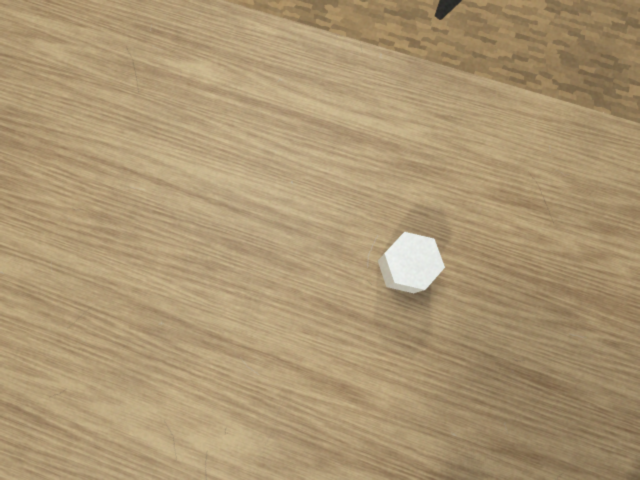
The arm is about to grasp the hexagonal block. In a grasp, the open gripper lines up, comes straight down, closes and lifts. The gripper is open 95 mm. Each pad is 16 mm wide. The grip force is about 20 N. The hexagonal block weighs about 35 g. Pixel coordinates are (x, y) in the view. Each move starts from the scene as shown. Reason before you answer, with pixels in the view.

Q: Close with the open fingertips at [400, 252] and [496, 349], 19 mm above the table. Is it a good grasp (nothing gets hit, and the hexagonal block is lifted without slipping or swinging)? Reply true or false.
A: Way in: a finger hits the hexagonal block at [408, 241].
Answer: false

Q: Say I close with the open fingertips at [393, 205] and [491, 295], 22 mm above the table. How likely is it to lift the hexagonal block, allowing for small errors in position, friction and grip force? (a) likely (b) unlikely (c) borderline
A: Way in: clear.
The fingers overlap it by 11 mm from their tips.
They meet a corner or a slope.
That's too steep for friction to hold.
Answer: b

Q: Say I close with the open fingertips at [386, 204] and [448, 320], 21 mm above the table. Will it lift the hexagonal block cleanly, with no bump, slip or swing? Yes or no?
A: Way in: clear.
The fingers overlap it by 13 mm from their tips.
Width at the pads: 41 mm
Once gripped, the pads press on it about 10° from head-on.
Weight: about 35 g
Center of mass: [409, 263], 5 mm horizontally from the middle of where it's gripped
The pads can hold that.
Answer: Yes

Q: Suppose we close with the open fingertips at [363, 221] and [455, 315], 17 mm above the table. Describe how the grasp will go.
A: Way in: clear.
The fingers overlap it by 16 mm from their tips.
Width at the pads: 37 mm
Once gripped, the pads press on it head-on.
Weight: about 35 g
Center of mass: [409, 263], 3 mm horizontally from the middle of where it's gripped
The pads can hold that.
Answer: It's held firmly, and lifts cleanly.

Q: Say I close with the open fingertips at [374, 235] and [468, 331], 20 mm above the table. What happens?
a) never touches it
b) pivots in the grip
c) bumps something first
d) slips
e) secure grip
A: Way in: clear.
The fingers overlap it by 14 mm from their tips.
Width at the pads: 36 mm
Once gripped, the pads press on it head-on.
Weight: about 35 g
Center of mass: [409, 263], 5 mm horizontally from the middle of where it's gripped
The pads can hold that.
Answer: e

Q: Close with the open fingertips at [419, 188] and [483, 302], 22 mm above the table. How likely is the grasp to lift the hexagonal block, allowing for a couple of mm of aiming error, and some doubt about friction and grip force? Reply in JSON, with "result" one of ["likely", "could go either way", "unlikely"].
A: Way in: clear.
Between the pads: nothing. They close 5 mm to the side of it.
Answer: {"result": "unlikely"}
